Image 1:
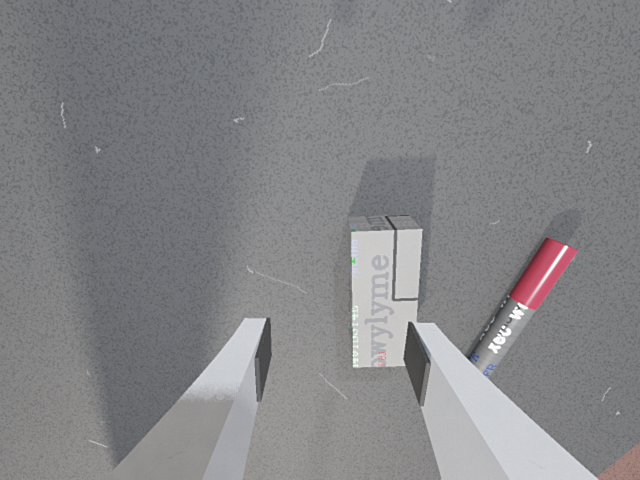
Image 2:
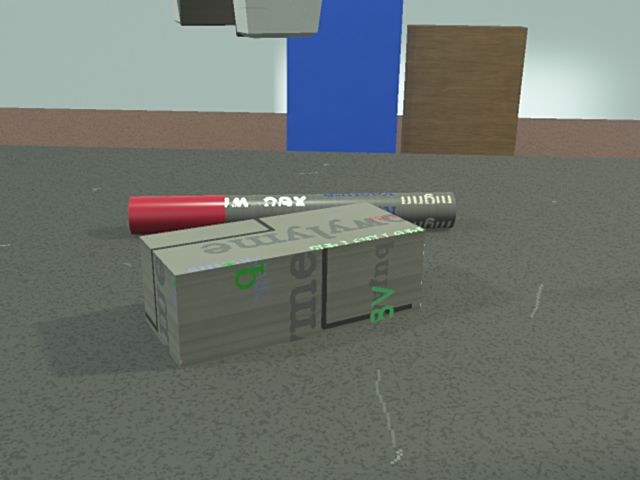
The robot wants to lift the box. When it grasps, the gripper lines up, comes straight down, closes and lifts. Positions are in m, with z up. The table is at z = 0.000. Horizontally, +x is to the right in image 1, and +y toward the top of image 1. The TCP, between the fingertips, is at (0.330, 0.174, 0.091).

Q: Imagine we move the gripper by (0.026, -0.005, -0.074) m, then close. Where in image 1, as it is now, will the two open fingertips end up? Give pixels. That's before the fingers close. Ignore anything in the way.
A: (340, 261) and (419, 263)

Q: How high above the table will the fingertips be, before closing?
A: 0.017 m

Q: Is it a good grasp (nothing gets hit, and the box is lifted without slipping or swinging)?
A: Yes

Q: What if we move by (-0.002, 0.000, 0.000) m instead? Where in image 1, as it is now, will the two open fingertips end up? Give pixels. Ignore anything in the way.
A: (266, 336) and (399, 340)

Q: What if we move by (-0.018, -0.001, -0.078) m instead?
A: (260, 250) and (337, 252)
